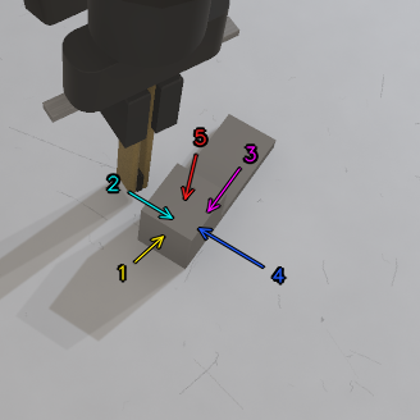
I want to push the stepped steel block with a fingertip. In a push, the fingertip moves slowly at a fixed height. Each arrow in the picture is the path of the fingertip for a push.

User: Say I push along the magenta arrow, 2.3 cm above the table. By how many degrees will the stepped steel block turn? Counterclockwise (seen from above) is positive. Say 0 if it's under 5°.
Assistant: -17
